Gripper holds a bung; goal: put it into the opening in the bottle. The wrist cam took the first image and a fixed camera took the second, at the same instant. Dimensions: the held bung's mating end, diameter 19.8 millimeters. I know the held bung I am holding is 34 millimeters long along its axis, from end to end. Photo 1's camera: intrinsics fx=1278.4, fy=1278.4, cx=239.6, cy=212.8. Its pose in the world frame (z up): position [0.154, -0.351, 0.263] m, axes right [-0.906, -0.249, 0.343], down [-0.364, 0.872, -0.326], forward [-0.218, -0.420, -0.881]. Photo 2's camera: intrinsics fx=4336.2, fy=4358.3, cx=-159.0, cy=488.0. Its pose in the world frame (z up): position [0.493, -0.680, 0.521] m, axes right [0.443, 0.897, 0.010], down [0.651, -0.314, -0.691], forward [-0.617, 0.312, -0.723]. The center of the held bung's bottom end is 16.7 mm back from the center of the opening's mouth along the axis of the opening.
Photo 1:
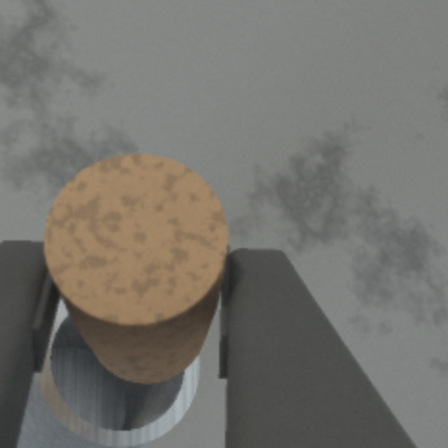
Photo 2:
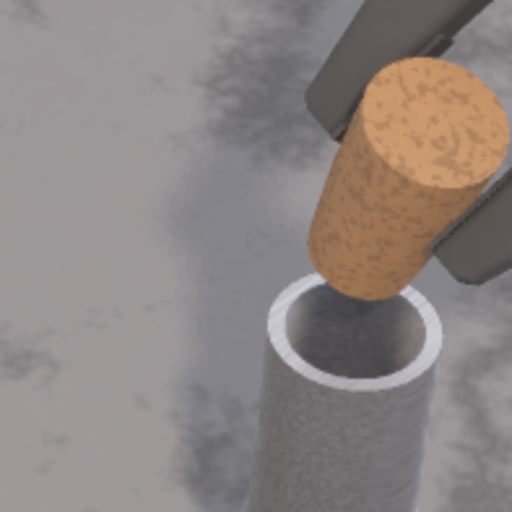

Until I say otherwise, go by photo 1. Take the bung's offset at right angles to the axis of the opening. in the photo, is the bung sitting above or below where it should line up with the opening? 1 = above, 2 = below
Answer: 1
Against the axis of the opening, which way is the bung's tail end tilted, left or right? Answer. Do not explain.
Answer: left
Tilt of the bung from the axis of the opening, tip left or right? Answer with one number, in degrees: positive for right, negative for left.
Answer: +18.4
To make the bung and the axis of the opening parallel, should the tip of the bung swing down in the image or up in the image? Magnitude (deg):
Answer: up, 2.1°
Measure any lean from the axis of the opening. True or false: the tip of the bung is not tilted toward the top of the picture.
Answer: True
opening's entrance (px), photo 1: [118, 361]
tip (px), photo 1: [147, 325]
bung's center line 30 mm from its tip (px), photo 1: [137, 248]
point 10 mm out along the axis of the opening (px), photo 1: [136, 346]
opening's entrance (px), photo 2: [355, 329]
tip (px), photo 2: [362, 250]
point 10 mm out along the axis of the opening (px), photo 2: [361, 279]
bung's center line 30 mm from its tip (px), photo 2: [427, 137]
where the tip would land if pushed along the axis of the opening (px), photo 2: [351, 334]
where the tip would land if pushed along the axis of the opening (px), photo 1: [116, 353]
